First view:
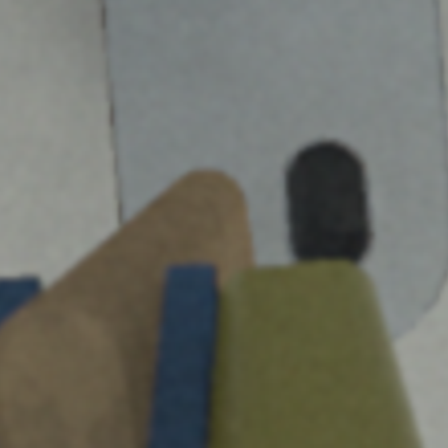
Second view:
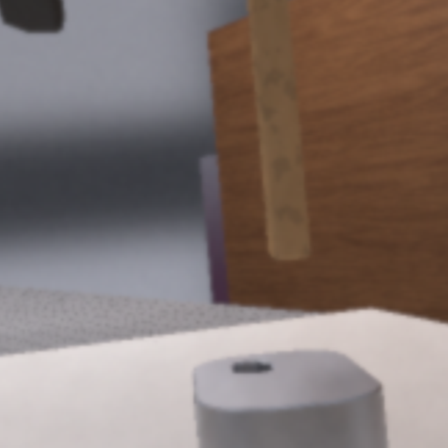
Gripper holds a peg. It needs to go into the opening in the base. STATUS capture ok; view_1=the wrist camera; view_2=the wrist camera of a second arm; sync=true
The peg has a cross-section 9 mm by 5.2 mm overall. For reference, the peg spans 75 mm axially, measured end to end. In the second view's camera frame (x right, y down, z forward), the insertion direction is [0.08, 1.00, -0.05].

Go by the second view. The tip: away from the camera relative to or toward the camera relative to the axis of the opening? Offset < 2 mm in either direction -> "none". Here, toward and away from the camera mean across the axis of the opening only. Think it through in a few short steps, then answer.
Tip at (290, 258), opening at (252, 366)
Gap along the axis ≈ 14.8 mm
Pushed straight in, it lands at (299, 361)
Its miss has a component of 1.1 px away from the camera
Scale that way ≈ 1.34 px/mm
Offset = 1.1 / 1.34 = 0.8 mm
Answer: none
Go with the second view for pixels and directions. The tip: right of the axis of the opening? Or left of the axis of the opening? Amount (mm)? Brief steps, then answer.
Tip at (290, 258), opening at (252, 366)
Gap along the axis ≈ 14.8 mm
Pushed straight in, it lands at (299, 361)
Its miss has a component of 46.8 px right
Scale that way ≈ 7.0 px/mm
Offset = 46.8 / 7.0 = 6.7 mm
Answer: right, 6.7 mm
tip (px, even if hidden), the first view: (211, 237)
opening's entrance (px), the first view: (326, 209)
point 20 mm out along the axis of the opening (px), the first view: (314, 237)
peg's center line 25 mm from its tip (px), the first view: (176, 280)
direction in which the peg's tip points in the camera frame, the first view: [0.00, -0.08, 1.00]
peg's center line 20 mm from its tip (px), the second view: (277, 120)
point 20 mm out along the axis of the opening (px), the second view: (240, 226)
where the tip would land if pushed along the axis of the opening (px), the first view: (228, 217)
